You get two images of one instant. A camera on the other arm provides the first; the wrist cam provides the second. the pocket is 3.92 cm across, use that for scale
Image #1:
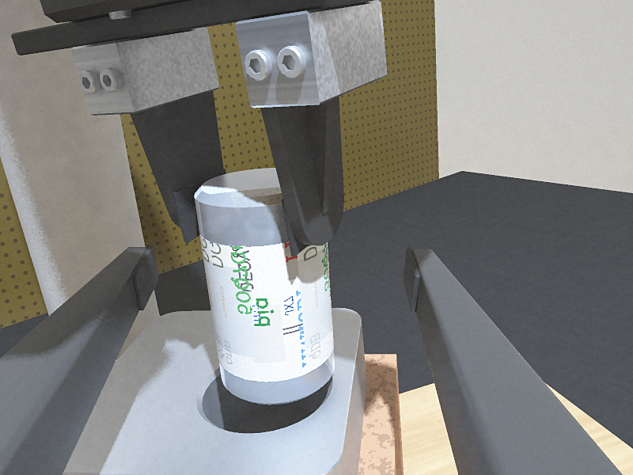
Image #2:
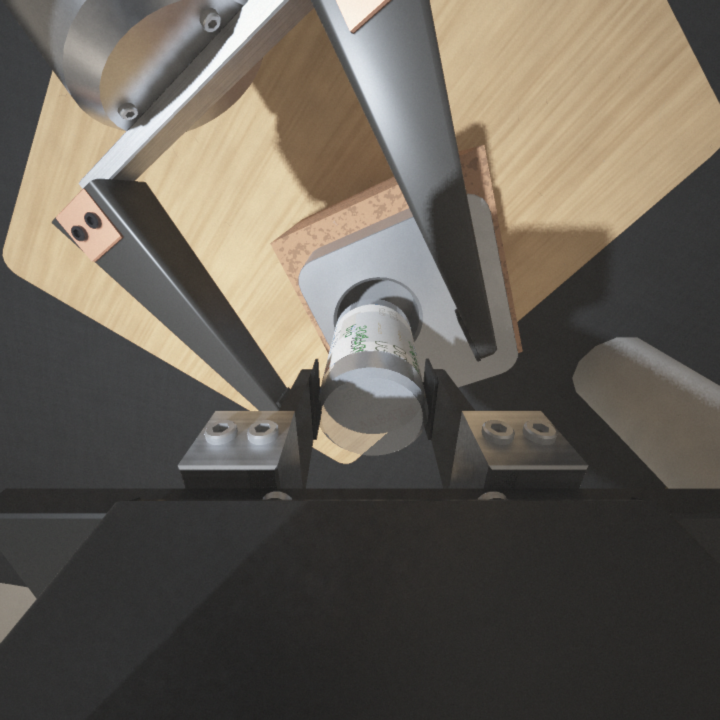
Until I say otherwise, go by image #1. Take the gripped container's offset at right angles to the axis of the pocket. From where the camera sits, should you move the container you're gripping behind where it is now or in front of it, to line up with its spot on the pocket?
In front
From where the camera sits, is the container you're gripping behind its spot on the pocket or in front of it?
Behind
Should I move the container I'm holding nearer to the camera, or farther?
I should move it nearer.
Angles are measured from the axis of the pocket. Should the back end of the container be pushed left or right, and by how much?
Left, 2.0°
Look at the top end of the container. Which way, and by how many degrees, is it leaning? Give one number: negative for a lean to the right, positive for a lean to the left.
-2.0°
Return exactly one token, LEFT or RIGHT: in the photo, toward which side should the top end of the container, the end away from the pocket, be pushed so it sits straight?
LEFT
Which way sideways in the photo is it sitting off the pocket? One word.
right
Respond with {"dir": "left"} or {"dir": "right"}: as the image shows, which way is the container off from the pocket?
{"dir": "right"}
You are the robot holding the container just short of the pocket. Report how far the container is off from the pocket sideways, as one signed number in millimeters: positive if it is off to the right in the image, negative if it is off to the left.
+5 mm
